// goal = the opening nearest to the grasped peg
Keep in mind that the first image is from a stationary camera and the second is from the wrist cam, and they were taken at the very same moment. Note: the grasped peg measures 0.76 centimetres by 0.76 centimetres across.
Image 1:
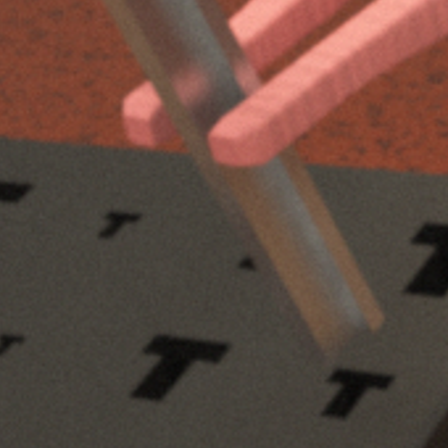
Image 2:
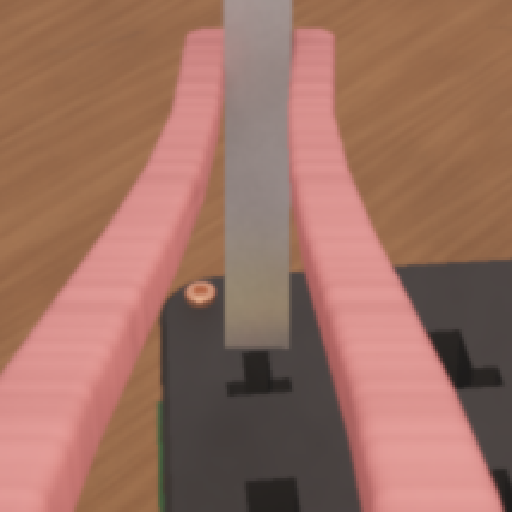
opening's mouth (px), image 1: (349, 394)
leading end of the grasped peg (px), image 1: (338, 337)
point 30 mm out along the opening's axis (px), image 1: (272, 170)
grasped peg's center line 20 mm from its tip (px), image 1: (269, 211)
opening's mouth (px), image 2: (257, 372)
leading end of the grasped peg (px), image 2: (258, 332)
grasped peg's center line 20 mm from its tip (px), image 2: (258, 175)
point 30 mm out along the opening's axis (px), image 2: (259, 162)
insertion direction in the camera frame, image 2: [-0.03, 0.93, 0.36]
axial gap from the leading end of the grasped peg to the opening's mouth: 7.0 mm
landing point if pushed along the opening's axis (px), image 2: (258, 379)
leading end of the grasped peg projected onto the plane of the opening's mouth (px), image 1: (355, 386)
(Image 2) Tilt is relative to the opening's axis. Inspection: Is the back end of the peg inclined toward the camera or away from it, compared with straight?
The back end is inclined 10.9° away from the camera.
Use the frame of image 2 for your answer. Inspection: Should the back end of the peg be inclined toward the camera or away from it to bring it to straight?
The back end should be inclined 10.9° toward the camera.
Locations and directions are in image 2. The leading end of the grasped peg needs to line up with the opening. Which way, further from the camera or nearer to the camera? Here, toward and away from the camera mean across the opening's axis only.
further
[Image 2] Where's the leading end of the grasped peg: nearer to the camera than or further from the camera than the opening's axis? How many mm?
1.3 mm nearer
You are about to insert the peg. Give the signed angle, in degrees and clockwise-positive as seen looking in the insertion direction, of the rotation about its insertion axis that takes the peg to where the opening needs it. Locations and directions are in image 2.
-7.3°
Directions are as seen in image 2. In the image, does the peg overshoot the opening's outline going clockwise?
Yes.
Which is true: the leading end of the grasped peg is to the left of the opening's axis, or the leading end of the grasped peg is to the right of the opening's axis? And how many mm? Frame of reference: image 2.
0.1 mm right
